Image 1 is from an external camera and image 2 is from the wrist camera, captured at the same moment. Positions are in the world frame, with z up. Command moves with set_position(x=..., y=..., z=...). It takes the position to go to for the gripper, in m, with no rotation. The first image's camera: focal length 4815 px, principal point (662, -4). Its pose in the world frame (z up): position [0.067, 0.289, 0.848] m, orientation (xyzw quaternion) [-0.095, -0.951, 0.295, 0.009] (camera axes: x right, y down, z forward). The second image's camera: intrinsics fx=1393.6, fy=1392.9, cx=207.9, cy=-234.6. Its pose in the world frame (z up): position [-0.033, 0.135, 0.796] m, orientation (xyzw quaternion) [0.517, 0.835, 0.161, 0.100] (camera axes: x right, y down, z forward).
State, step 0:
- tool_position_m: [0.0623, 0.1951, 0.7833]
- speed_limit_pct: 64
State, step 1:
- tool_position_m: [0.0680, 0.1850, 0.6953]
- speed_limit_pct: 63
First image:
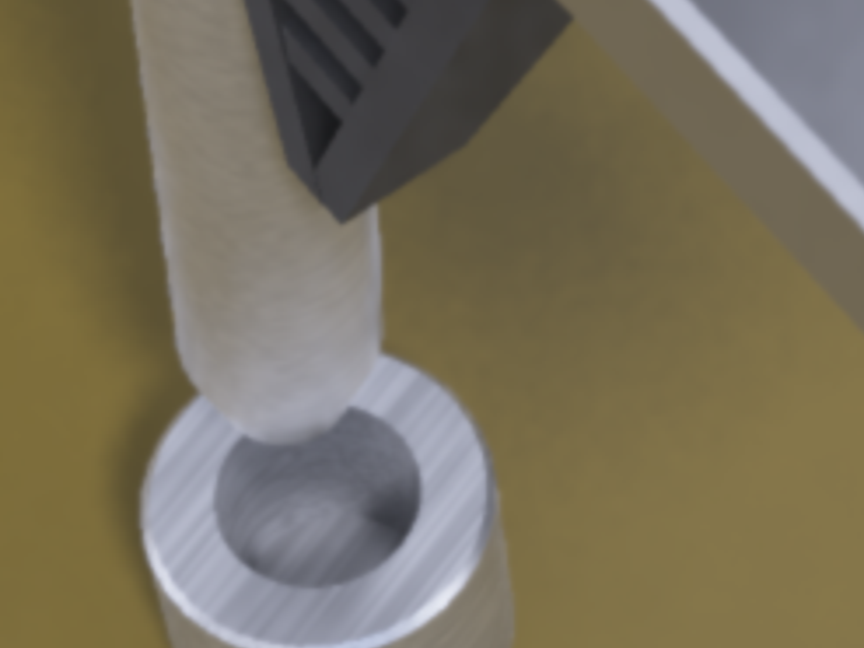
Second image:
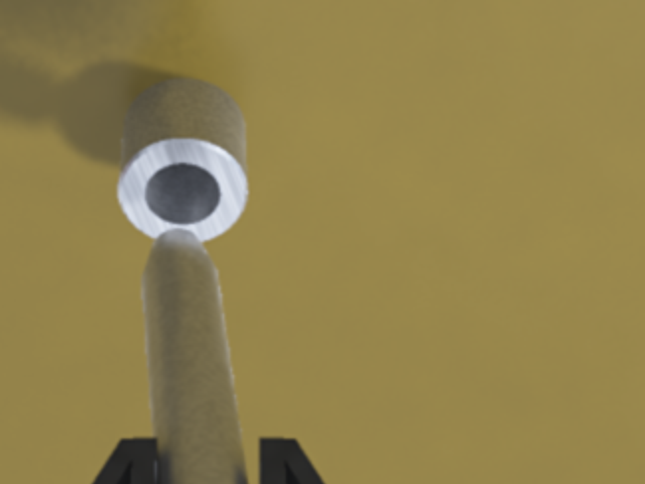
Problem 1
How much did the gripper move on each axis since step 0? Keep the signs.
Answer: [0.0057, -0.0101, -0.0880]
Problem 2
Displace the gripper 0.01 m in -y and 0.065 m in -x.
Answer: set_position(x=0.0030, y=0.1750, z=0.6953)
